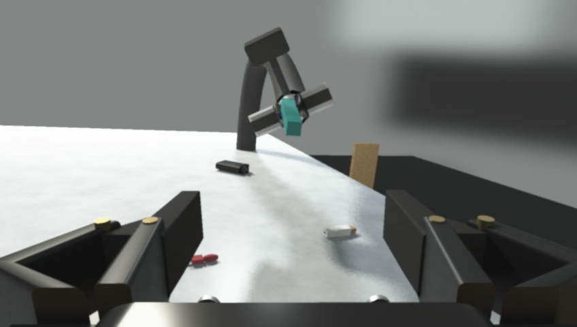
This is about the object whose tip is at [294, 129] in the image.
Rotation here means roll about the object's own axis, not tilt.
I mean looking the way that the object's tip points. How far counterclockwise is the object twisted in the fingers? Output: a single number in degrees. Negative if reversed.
29.1
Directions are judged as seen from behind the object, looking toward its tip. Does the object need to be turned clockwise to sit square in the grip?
yes
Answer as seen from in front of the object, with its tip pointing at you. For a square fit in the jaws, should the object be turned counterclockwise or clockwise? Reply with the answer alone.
counterclockwise
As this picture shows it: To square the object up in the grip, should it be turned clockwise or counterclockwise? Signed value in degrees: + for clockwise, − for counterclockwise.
-29.1
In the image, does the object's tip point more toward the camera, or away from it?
toward
